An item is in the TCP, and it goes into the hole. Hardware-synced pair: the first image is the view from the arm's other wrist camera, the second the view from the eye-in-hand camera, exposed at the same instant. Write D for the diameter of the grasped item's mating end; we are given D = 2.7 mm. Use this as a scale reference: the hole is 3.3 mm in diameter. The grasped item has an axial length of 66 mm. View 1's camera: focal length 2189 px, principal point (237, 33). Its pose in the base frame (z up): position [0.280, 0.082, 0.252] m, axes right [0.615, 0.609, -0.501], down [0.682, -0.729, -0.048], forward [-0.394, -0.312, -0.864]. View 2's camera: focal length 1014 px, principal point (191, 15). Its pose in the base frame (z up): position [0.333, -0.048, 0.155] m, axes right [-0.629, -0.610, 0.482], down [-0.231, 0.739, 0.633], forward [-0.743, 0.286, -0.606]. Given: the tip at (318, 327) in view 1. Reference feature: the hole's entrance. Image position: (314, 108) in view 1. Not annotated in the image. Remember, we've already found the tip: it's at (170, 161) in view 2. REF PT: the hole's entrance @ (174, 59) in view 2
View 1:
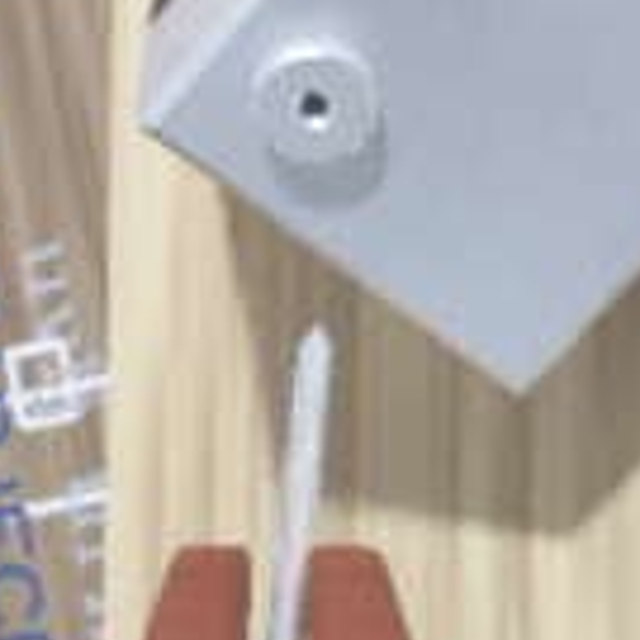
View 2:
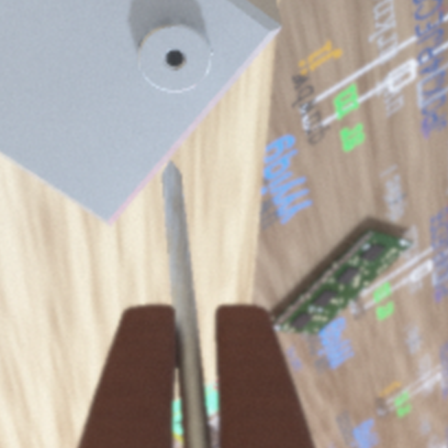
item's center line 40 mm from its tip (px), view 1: (287, 612)
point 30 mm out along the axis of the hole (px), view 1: (316, 243)
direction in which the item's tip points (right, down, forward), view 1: [0.09, -0.38, 0.92]
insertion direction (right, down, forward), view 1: [0.03, -0.37, 0.93]
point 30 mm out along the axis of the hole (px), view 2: (172, 141)
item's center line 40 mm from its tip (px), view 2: (189, 357)
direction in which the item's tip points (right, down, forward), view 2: [-0.07, -0.36, 0.93]
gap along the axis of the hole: 41 mm
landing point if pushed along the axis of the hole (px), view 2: (173, 44)
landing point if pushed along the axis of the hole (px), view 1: (315, 132)
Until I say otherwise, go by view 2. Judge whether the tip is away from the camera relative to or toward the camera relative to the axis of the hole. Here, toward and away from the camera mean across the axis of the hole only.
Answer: toward
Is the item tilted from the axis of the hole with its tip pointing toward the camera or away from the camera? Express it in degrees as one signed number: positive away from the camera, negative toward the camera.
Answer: 0
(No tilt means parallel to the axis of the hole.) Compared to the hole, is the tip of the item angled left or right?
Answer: Left.
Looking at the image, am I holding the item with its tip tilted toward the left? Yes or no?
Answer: Yes
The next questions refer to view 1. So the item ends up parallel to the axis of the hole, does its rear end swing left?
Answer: no
